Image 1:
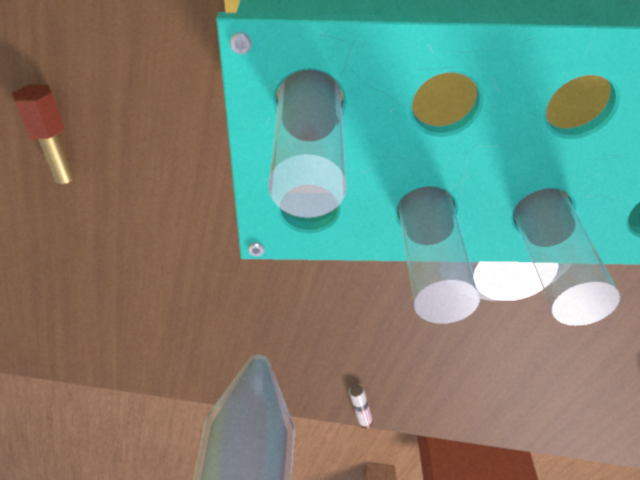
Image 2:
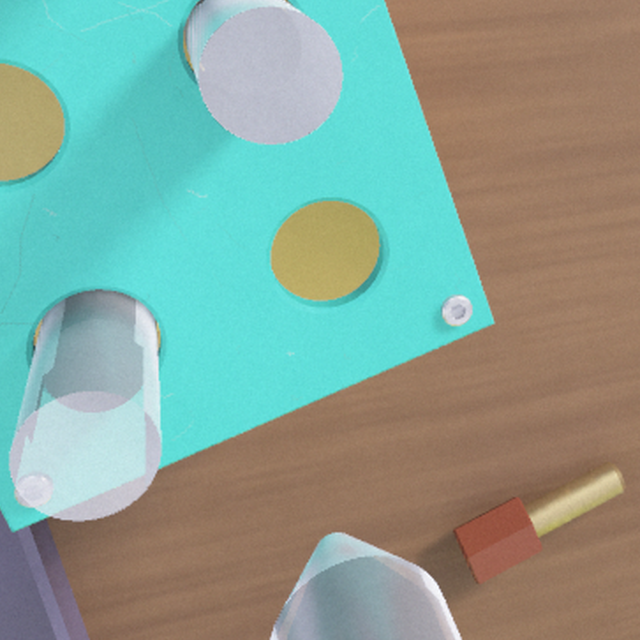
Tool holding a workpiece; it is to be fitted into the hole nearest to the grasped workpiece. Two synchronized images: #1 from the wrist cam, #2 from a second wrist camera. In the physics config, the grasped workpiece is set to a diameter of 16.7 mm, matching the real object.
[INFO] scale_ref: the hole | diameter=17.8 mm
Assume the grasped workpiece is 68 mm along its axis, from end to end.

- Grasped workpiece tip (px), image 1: (259, 360)
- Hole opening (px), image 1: (308, 209)
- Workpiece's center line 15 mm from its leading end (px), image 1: (249, 427)
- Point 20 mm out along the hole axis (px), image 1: (307, 254)
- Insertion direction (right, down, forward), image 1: [0.00, -0.67, 0.75]
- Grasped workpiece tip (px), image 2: (335, 550)
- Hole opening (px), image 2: (328, 256)
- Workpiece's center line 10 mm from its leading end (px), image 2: (351, 604)
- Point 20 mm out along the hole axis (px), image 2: (349, 294)
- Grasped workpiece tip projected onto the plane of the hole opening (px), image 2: (271, 338)
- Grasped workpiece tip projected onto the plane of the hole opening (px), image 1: (277, 175)

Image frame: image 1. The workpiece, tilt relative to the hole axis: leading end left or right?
Right

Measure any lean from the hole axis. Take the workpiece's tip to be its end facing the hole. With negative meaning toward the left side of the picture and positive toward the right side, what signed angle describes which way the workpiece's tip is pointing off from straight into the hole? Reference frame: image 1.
+2°

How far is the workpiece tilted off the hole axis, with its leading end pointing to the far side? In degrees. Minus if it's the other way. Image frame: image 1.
0

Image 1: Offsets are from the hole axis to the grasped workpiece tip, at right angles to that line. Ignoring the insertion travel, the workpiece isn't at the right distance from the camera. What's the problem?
It's too close to the camera.
